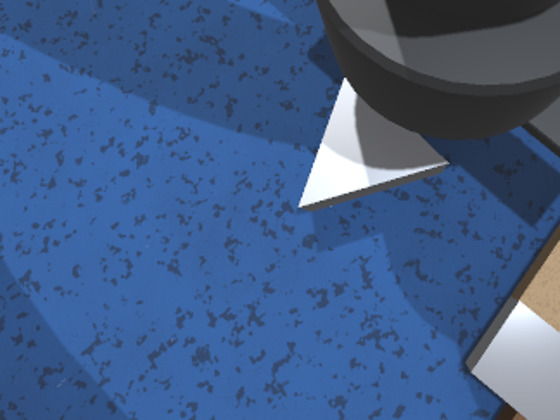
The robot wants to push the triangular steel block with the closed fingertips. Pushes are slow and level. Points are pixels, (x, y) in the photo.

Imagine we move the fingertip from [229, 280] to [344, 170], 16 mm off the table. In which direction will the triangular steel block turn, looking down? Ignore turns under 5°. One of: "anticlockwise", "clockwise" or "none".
none
